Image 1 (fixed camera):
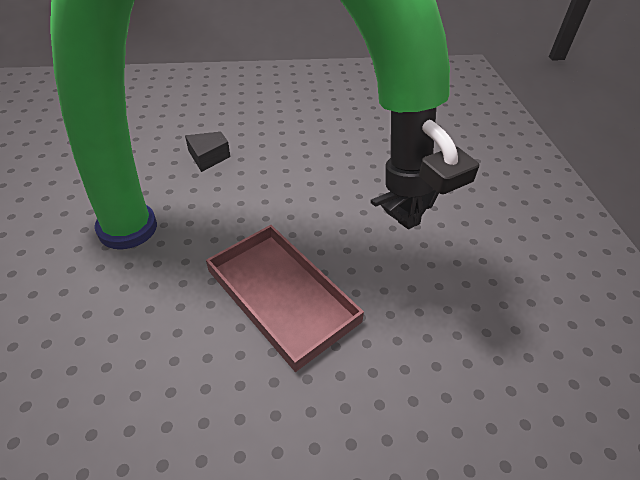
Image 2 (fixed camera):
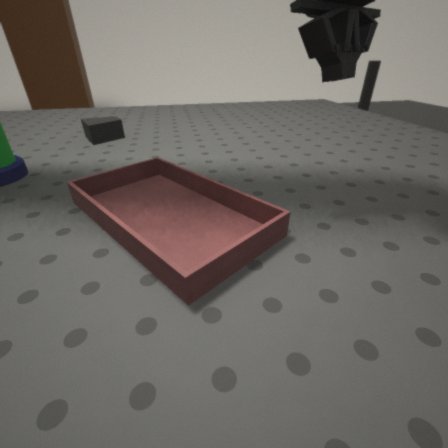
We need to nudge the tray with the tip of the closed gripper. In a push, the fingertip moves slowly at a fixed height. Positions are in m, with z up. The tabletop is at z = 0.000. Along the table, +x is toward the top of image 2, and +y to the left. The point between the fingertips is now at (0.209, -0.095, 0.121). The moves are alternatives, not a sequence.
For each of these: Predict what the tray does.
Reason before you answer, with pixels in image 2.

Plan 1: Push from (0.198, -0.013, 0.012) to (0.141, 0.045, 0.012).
Center of mass: (168, 211)
Path: (245, 194) to (186, 222)
Looking along the push, its line passes 0.035 m left of the center of mass.
Pushing on the left turns it clockwise.
Answer: It slides, and turns clockwise by about 25° (seen from above).

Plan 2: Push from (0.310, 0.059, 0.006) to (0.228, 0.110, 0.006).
Center of mass: (168, 211)
Path: (191, 164) to (141, 187)
Looking along the push, its line passes 0.069 m right of the center of mass.
Pushing on the right turns it counterclockwise.
Answer: It slides, and turns counterclockwise by about 25° (seen from above).

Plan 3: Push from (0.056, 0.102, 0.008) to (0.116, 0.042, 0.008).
Center of mass: (168, 211)
Path: (86, 294) to (186, 241)
Looking along the push, its line passes 0.055 m right of the center of mass.
Pushing on the right turns it counterclockwise.
Answer: It slides, and turns counterclockwise by about 25° (seen from above).
